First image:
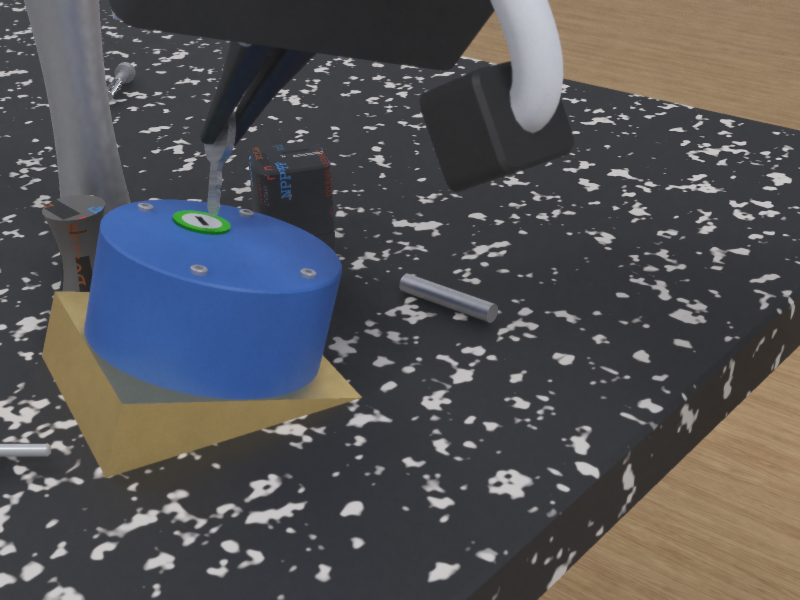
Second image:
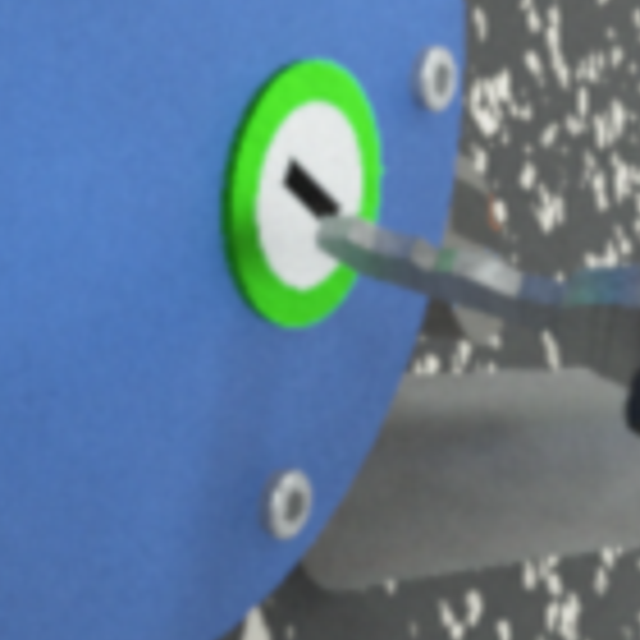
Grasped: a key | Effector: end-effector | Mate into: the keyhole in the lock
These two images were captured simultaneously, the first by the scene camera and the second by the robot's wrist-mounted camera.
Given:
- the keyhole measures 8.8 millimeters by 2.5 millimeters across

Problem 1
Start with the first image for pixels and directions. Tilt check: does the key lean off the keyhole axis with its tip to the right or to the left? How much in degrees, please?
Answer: right, 6°
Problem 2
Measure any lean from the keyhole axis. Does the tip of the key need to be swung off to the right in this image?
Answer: No.
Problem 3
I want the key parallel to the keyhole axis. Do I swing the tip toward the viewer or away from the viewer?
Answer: away
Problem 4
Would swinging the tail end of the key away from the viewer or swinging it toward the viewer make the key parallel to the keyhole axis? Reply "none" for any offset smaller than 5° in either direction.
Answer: toward
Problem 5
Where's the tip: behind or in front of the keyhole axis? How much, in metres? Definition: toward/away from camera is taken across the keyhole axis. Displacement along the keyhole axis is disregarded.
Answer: 0.000 m
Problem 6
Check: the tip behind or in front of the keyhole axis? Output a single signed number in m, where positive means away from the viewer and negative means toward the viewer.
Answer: 0.000
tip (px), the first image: [213, 215]
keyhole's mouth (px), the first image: [201, 220]
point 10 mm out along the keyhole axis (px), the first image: [206, 194]
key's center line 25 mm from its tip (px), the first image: [218, 144]
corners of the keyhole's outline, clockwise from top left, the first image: [194, 216], [201, 216], [209, 225], [202, 225]
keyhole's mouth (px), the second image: [311, 195]
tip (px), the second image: [320, 233]
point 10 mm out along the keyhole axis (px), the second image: [425, 209]
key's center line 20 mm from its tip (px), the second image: [579, 314]
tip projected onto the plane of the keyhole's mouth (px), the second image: [290, 229]
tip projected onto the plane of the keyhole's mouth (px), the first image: [211, 222]
